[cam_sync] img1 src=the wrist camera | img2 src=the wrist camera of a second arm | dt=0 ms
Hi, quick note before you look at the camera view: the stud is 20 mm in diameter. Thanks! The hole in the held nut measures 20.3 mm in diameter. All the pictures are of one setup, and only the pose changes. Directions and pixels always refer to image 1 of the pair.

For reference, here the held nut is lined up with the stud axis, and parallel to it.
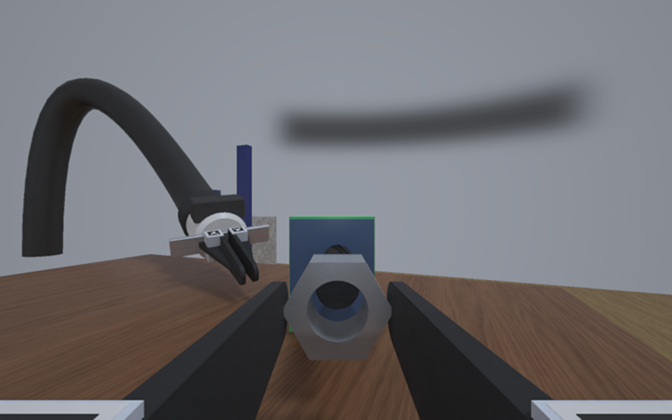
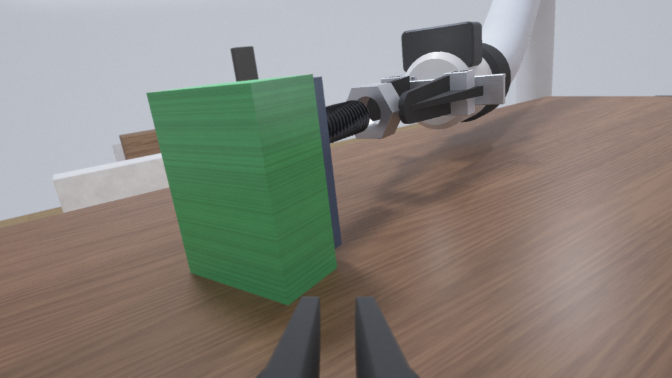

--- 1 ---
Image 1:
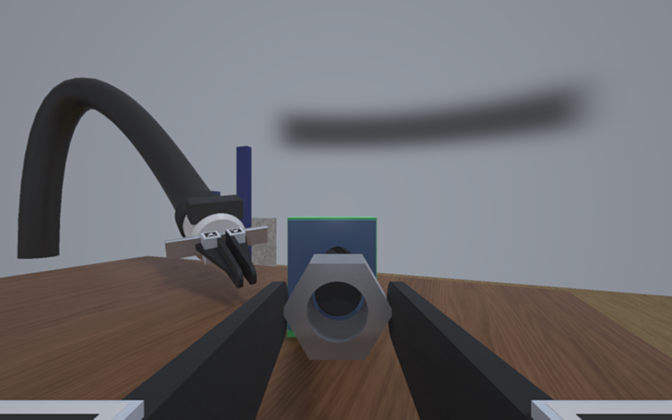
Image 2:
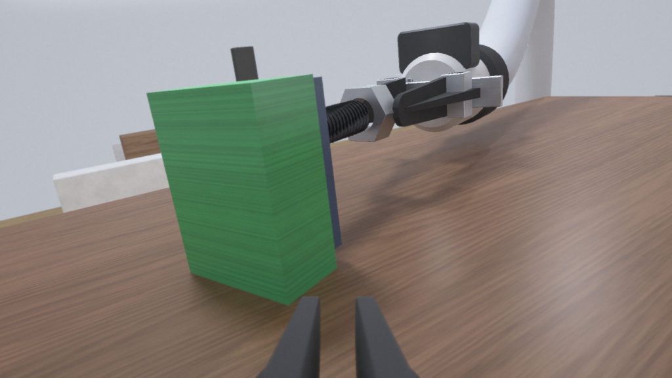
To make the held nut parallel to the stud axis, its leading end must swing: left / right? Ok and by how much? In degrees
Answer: Left, 1.2°

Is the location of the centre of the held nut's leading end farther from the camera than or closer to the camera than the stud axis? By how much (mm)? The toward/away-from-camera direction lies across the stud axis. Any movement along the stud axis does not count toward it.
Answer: Closer, 0.1 mm

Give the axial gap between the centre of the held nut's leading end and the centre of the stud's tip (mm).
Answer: 3.4 mm
